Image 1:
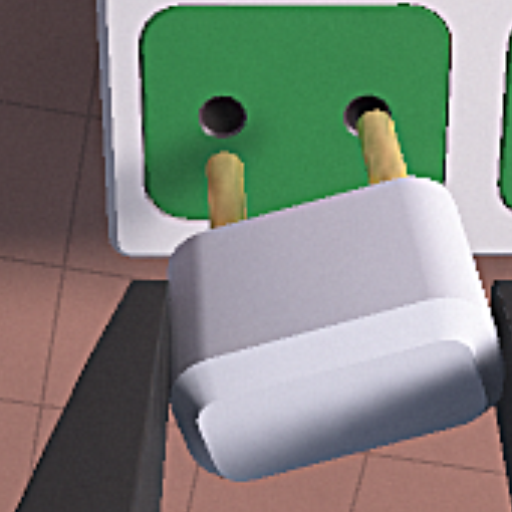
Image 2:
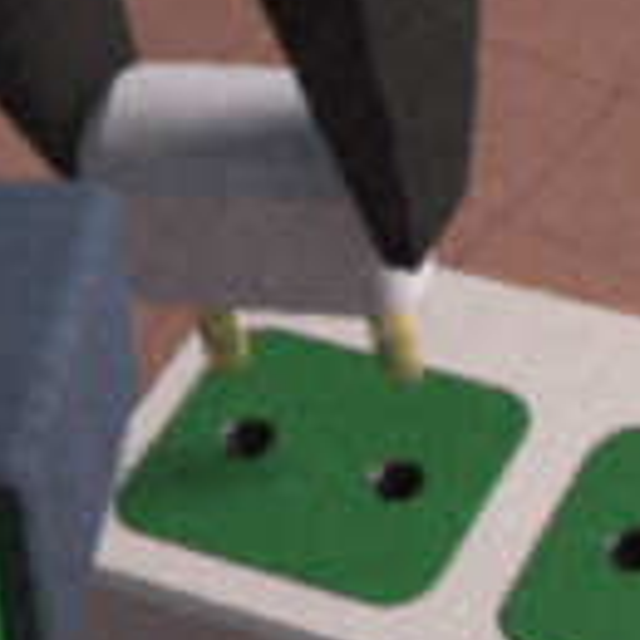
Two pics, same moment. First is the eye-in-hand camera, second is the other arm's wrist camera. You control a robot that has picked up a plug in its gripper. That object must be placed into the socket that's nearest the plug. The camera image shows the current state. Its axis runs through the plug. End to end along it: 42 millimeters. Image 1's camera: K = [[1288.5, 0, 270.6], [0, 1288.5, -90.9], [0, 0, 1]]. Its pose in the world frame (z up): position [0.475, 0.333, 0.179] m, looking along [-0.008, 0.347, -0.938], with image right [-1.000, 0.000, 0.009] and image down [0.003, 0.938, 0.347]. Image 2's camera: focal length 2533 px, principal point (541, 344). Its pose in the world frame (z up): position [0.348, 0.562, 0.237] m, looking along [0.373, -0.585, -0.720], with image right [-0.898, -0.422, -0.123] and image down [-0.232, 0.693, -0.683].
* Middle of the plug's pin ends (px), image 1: (298, 143)
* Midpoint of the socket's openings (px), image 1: (294, 116)
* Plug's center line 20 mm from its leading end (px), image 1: (317, 255)
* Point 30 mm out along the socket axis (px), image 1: (302, 253)
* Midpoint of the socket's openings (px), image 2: (321, 459)
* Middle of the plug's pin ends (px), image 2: (315, 369)
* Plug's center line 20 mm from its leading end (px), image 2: (281, 254)
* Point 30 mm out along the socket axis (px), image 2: (267, 267)
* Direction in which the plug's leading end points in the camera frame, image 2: [0.10, 0.59, 0.80]
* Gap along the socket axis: 11.7 mm
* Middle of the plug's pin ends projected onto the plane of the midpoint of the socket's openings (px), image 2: (335, 440)
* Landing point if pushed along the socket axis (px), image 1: (296, 97)

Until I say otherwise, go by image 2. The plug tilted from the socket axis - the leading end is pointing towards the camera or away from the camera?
Away

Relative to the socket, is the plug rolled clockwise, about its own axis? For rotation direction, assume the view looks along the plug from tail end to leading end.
No

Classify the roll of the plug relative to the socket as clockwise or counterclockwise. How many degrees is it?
16° counterclockwise

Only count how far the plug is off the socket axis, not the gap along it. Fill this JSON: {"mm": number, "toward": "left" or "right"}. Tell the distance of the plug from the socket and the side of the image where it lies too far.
{"mm": 2.0, "toward": "right"}

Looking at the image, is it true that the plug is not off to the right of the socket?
No

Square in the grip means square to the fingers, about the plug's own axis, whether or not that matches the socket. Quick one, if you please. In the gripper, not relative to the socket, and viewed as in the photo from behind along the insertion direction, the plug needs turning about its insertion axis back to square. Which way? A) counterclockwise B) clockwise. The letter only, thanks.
B

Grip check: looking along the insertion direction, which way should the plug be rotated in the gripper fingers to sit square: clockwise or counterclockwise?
Clockwise

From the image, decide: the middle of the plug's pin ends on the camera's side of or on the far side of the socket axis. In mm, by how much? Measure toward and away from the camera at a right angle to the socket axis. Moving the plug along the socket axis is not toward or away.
2.1 mm to the far side

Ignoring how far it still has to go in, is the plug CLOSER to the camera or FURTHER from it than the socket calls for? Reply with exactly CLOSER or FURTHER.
FURTHER
